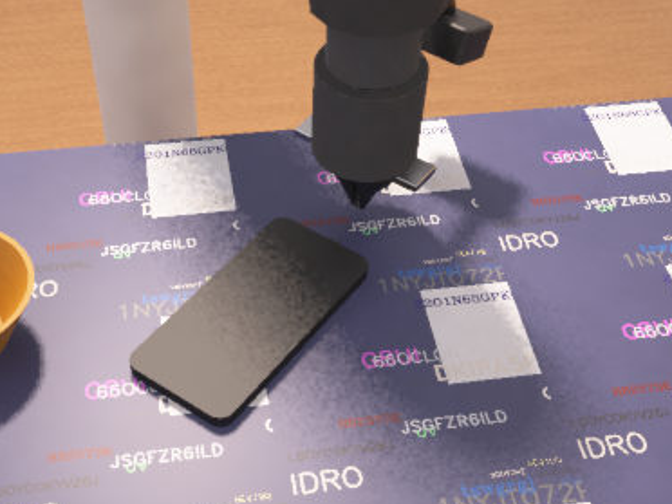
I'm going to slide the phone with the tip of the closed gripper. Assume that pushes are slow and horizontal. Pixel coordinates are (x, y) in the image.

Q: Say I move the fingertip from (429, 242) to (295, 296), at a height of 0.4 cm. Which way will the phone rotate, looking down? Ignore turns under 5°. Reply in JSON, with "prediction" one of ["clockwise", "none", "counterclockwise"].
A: {"prediction": "none"}
